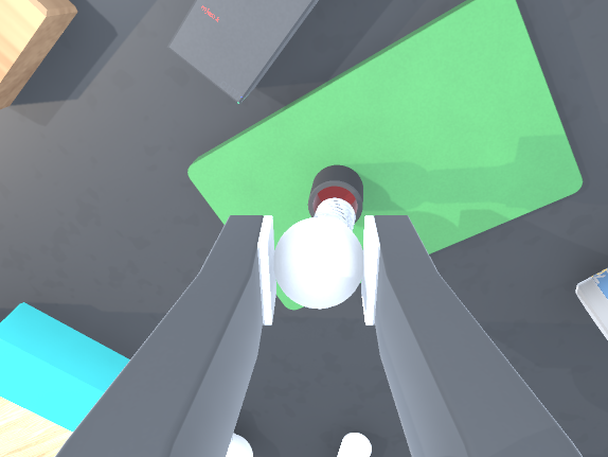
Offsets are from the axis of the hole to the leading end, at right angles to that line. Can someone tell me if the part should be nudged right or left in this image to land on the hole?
It should be nudged left.
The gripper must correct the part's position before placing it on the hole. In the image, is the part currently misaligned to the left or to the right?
To the right
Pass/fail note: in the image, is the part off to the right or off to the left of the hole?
Off to the right
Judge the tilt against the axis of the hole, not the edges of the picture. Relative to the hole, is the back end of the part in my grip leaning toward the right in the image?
No
